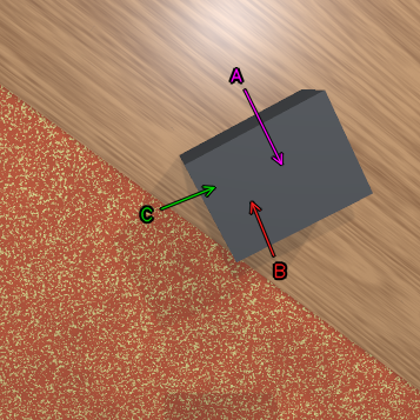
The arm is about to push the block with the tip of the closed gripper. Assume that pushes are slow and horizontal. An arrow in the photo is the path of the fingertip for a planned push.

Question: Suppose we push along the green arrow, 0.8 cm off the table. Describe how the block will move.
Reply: It slides along with almost no turn.

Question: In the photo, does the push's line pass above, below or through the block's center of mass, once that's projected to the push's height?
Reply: Through it

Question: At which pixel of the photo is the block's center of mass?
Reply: [270, 173]

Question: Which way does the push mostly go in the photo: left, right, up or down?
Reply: right

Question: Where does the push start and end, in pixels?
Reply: From [161, 208] to [213, 187]
